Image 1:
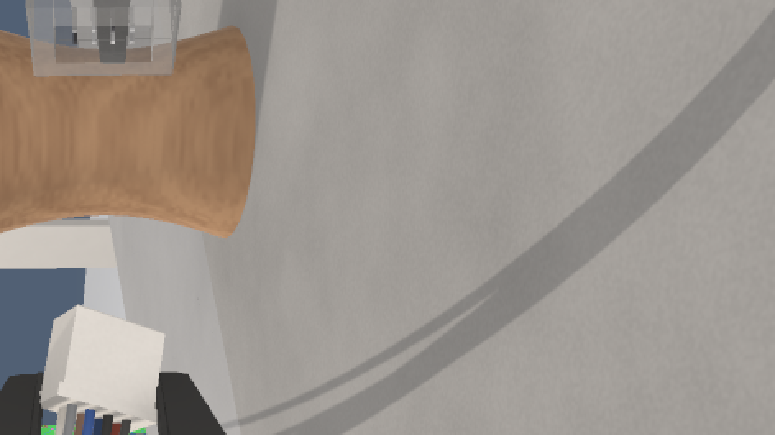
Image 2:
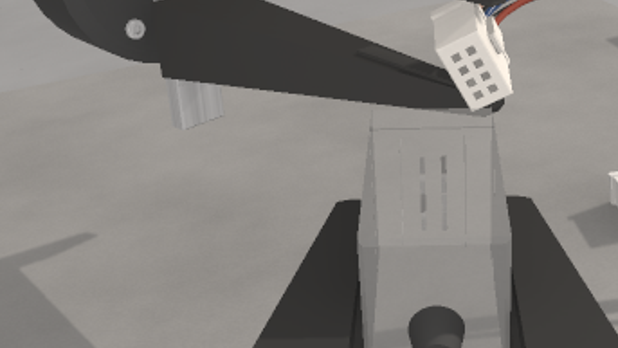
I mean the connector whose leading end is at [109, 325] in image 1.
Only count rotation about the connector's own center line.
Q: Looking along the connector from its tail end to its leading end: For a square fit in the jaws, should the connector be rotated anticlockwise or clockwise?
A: Anticlockwise
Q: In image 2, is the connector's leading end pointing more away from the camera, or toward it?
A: Toward
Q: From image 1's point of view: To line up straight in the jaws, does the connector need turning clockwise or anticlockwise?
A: Anticlockwise
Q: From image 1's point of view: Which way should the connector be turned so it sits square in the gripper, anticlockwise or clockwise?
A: Anticlockwise
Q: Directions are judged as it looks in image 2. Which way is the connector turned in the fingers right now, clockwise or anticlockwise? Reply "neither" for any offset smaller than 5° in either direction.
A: Anticlockwise
